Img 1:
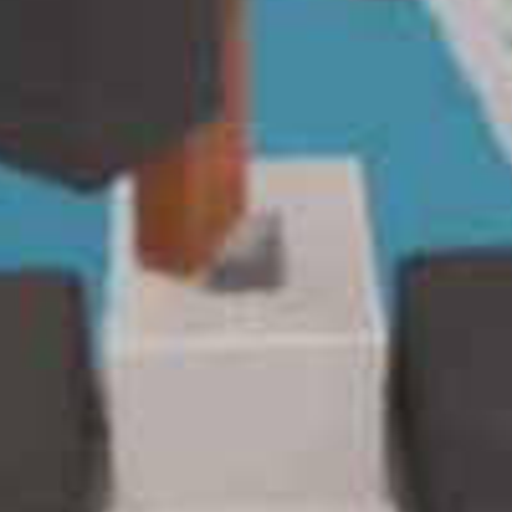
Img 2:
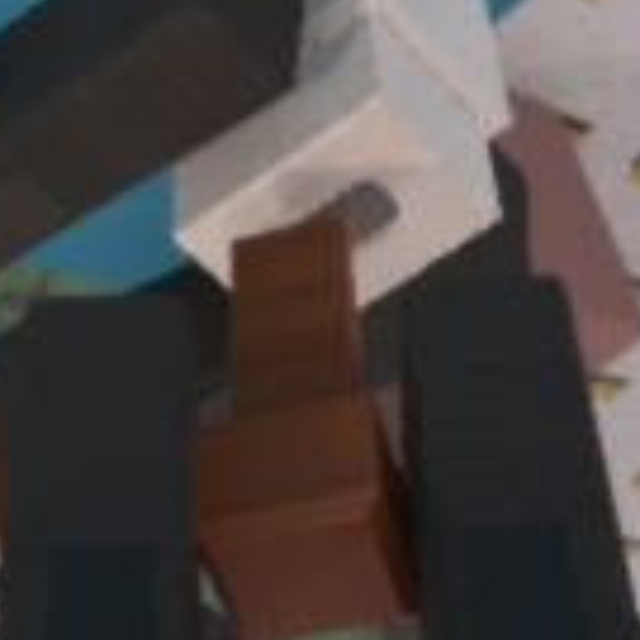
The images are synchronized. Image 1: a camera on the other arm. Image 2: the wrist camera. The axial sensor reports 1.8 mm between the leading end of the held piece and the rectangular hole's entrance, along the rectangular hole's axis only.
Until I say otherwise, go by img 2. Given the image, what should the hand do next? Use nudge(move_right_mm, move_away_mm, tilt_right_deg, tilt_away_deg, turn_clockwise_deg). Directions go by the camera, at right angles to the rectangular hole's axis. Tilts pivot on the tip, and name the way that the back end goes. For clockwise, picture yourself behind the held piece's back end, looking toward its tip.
nudge(3.0, 0.6, 0, 0, -24)

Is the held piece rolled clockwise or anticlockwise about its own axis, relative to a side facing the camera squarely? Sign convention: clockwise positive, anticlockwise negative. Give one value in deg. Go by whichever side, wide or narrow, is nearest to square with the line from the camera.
-13.2

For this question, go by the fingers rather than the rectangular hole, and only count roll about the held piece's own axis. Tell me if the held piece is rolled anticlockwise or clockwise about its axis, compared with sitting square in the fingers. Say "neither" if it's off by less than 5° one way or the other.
anticlockwise
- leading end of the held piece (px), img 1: (193, 236)
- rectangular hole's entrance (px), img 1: (240, 243)
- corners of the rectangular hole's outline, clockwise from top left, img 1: (199, 201), (277, 198), (284, 287), (200, 290)
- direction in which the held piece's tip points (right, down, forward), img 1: [0.06, 0.90, 0.43]
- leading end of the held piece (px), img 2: (290, 245)
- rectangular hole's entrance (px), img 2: (337, 231)
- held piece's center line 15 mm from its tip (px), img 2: (299, 416)
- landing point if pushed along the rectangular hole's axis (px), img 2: (289, 227)
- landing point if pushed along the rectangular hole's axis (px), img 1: (194, 267)

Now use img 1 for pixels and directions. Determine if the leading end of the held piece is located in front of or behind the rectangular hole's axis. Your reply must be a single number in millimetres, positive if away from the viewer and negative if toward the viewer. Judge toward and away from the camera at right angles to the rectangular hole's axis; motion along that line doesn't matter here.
-2.1

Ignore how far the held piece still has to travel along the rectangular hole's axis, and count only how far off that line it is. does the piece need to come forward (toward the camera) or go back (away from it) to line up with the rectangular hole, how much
back, 2.1 mm

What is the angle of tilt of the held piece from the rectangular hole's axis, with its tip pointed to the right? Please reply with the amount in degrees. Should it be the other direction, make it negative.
-0.1
